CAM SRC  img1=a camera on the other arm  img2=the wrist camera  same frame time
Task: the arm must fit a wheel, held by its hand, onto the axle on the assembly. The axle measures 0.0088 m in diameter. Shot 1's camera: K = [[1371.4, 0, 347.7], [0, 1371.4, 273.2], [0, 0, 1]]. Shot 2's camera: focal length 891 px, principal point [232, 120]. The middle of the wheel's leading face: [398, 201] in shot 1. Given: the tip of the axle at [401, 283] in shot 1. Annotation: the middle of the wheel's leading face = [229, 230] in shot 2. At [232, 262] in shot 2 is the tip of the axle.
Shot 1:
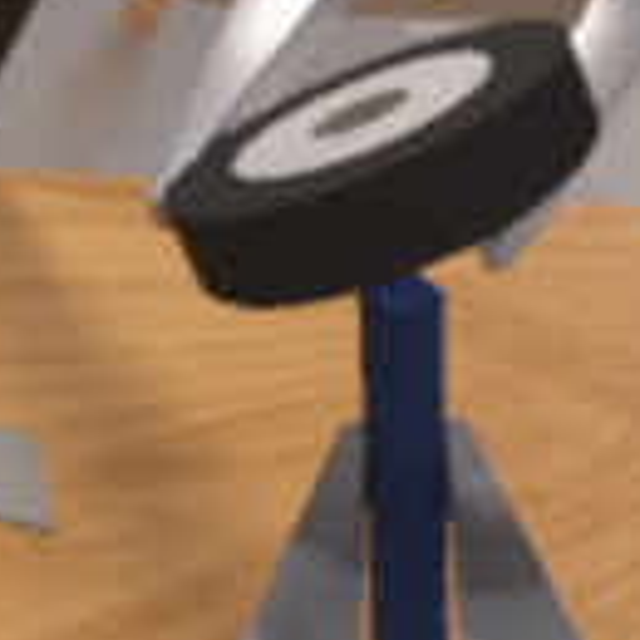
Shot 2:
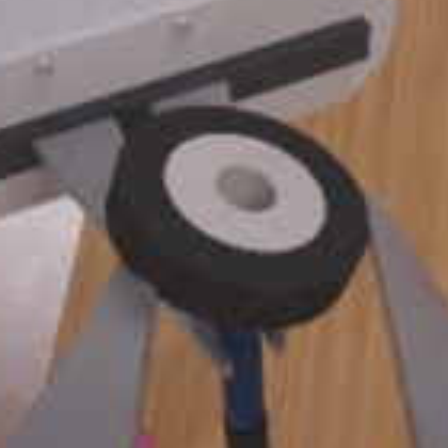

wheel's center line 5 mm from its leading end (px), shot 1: [378, 156]
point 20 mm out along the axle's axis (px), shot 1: [396, 88]
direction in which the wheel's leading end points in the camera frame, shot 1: [0.38, 0.86, 0.33]
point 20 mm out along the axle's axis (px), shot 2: [226, 188]
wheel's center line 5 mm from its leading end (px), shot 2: [238, 209]
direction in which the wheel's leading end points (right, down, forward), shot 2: [-0.27, 0.76, 0.59]
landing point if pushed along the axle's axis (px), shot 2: [232, 260]
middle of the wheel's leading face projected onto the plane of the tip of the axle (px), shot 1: [400, 284]
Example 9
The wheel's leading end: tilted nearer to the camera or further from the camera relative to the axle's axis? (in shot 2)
nearer
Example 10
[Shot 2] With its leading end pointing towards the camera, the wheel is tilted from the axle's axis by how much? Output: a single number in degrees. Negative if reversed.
8
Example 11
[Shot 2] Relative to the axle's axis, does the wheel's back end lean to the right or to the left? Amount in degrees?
right, 19°
